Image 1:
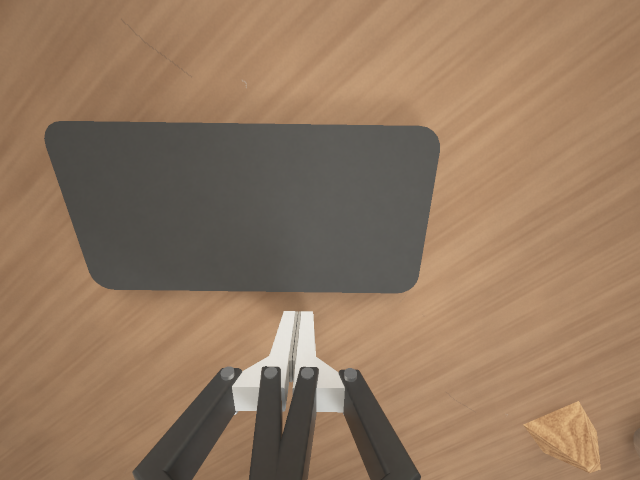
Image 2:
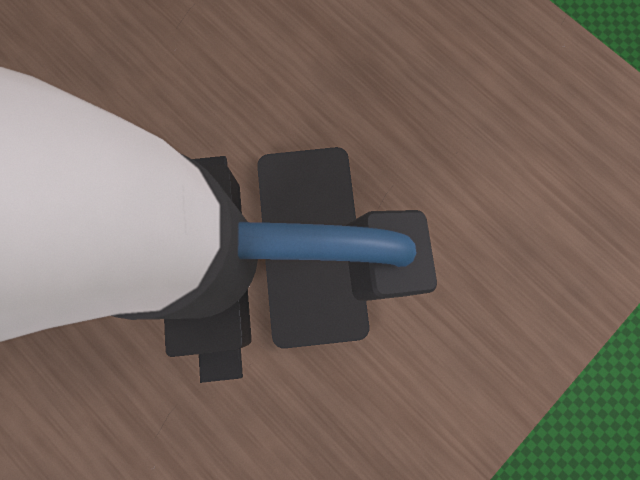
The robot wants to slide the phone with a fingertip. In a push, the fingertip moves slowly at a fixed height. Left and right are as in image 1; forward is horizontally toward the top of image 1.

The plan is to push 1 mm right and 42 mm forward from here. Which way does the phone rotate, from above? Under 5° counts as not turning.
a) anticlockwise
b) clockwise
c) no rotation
a
